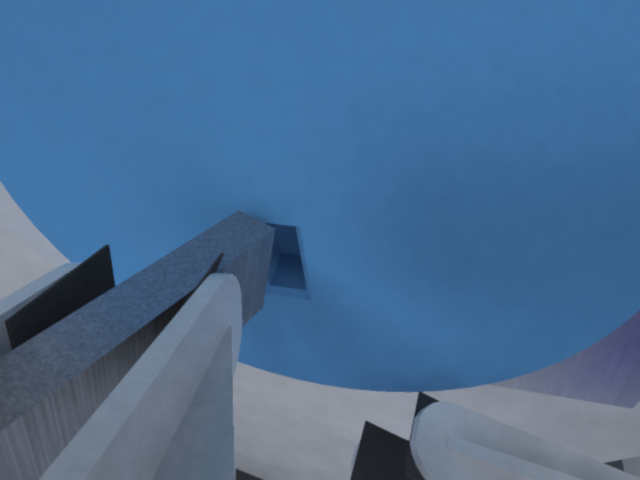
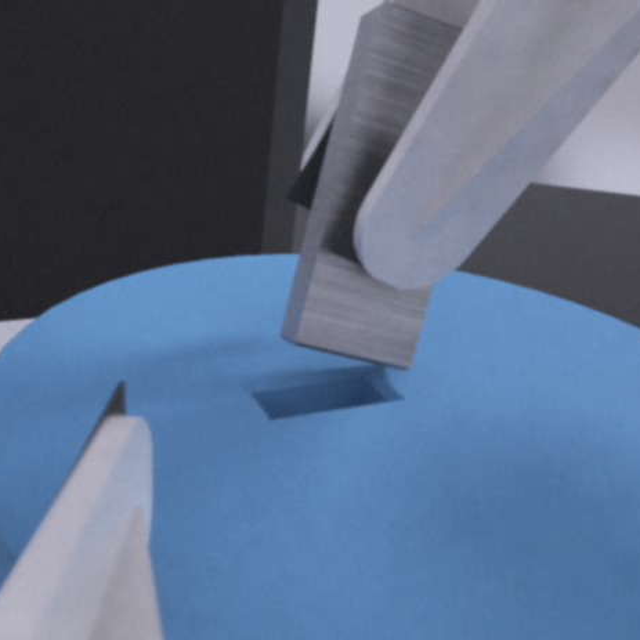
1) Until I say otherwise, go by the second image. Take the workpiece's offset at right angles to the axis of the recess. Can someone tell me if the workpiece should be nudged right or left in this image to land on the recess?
It should be nudged left.
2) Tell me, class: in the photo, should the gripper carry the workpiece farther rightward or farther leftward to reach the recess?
It should carry it farther leftward.
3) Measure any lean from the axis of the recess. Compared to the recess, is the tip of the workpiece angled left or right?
Left.
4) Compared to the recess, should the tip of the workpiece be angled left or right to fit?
Right.
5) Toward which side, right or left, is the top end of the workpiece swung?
right
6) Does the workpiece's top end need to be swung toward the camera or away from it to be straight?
The top end needs to be swung toward the camera.
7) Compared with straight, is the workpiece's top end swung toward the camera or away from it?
The top end is swung away from the camera.
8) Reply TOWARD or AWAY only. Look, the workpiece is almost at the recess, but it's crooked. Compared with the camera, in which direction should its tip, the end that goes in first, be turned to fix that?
AWAY
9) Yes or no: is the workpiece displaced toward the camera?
No
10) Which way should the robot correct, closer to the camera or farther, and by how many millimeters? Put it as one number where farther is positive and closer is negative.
-6 mm
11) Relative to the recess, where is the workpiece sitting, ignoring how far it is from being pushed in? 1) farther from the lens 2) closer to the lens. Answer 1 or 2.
1
